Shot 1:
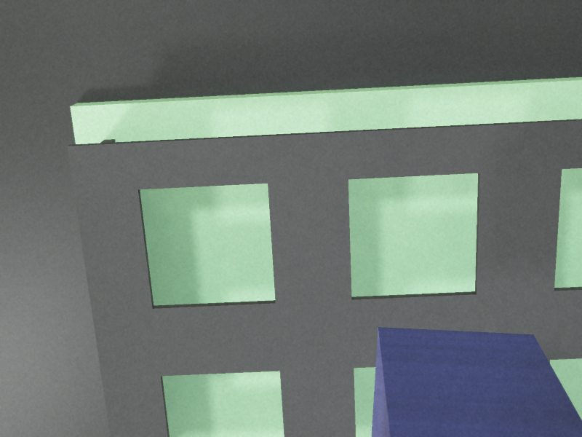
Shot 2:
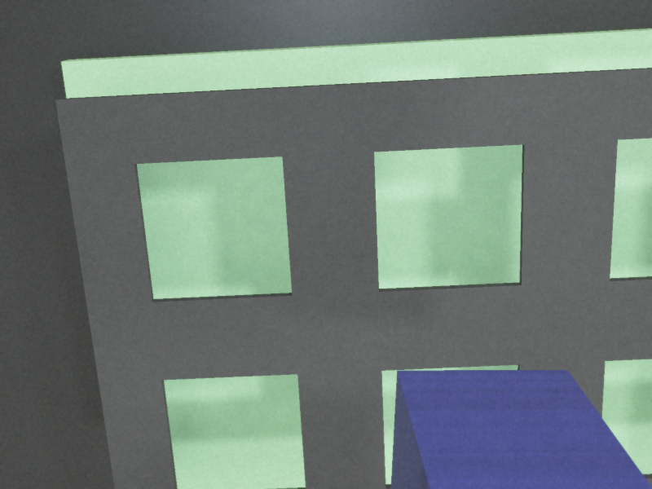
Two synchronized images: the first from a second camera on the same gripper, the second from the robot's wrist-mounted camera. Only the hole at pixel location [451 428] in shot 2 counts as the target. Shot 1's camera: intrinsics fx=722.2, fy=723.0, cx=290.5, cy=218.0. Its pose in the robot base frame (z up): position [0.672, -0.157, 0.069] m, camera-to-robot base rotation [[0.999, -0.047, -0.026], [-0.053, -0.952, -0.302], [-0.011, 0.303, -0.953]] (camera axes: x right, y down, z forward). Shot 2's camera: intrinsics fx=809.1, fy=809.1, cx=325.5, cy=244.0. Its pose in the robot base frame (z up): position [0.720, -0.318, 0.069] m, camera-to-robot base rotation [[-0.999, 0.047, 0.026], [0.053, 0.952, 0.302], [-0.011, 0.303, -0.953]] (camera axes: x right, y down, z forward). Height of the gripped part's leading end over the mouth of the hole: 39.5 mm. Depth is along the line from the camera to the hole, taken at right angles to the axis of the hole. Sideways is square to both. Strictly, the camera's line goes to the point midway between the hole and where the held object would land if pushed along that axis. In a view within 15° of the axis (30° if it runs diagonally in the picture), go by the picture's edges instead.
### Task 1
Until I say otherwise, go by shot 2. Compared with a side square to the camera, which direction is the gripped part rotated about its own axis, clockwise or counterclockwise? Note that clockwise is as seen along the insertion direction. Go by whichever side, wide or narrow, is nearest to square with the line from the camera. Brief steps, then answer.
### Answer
Across its tip, its midline runs from [396, 443] to [552, 442]
Square to the camera, that would run from [401, 470] to [549, 414]
So it's rolled about 24° clockwise
Final answer: Clockwise
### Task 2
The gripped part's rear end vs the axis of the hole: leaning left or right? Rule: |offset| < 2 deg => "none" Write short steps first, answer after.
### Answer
Tip at [475, 443]
10 mm back along its center line: [488, 475]
If it were straight, that would be at [484, 474]
The difference has a component of 3.1 px right
At about 5.94 px/mm, that's 3.1 / 5.94 = 0.5 mm
Its rear end leans asin(0.5 / 10) = 3° that way, so its tip points left
Final answer: Right
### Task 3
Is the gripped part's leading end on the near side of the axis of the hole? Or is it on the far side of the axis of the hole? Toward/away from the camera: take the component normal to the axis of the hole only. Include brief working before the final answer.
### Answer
Shot 2: tip at [475, 443], hole at [451, 428]
Shot 1: tip at [448, 396], hole at [414, 238]
Let g be the gap along the axis, d the offset away from shot 2's camera, and s the offset to the right in shot 2
s ≈ 3.9 mm
In shot 2 it looks 3.5 mm out along the axis: 0.52 g + 0.85 d - 0.02 s = 3.5
In shot 1 it looks 32.0 mm out along the axis: 0.36 g - 0.92 d - 0.15 s = 32.0
Solving: g = 39.5 mm, d = -20.0 mm
Final answer: Near side
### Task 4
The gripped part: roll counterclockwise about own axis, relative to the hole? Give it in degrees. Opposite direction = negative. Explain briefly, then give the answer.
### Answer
Across its tip, its midline runs from [396, 443] to [552, 442]
Matched to the hole, that would run from [396, 448] to [552, 437]
So it's rolled about 4° clockwise
Final answer: -4
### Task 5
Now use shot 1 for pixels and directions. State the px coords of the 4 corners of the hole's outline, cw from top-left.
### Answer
[348, 179], [480, 173], [476, 294], [351, 299]
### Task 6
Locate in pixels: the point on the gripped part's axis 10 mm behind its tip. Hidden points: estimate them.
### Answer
[455, 424]
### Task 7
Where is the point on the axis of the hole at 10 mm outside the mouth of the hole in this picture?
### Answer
[420, 252]
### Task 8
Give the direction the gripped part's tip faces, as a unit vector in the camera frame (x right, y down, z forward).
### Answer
[0.07, -0.30, 0.95]
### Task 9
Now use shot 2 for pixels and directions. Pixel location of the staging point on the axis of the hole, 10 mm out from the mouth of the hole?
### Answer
[457, 451]
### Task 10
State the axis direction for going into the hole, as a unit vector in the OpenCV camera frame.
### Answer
[0.01, -0.30, 0.95]
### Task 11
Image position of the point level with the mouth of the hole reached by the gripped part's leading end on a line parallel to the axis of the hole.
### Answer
[446, 350]
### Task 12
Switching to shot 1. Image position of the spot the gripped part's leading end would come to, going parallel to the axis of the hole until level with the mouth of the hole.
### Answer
[417, 313]
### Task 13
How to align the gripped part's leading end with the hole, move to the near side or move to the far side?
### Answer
Near side
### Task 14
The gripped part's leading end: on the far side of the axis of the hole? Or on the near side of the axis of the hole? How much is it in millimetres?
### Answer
Far side, 19.3 mm
